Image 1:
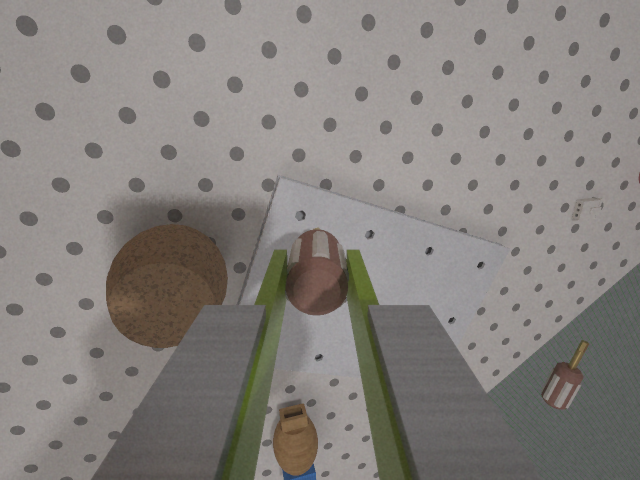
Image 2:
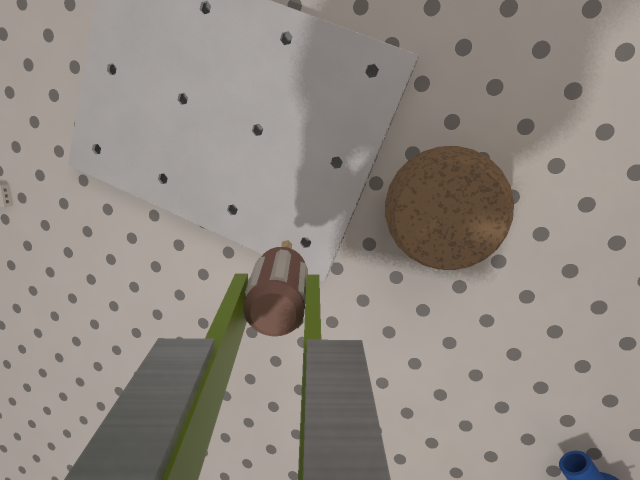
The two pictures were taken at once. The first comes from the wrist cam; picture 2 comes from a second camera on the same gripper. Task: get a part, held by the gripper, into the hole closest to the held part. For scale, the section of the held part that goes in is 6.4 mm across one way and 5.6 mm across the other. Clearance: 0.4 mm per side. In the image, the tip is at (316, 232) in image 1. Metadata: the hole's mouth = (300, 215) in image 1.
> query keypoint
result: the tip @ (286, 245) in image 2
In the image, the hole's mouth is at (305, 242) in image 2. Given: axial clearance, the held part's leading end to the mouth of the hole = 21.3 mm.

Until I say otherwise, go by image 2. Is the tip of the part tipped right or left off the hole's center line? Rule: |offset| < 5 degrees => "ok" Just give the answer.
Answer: left
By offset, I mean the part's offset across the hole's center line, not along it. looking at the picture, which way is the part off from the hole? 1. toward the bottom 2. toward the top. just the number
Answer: 2
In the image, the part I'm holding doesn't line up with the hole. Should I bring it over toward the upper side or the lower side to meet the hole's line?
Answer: lower
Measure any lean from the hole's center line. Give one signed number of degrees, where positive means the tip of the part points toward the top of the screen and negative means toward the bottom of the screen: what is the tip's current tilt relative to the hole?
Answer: 5
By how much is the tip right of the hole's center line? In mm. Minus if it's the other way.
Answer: -4.7
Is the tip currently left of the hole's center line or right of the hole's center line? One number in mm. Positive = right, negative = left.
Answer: -4.7
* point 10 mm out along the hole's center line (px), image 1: (304, 221)
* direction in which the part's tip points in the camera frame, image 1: [0.00, -0.29, 0.96]
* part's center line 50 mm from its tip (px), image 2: (278, 285)
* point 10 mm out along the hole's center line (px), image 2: (300, 246)
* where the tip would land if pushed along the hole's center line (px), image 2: (297, 236)
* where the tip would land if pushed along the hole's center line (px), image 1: (308, 220)
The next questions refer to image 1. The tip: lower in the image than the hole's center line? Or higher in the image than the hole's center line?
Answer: lower
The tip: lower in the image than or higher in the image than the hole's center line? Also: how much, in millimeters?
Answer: lower, 3.4 mm
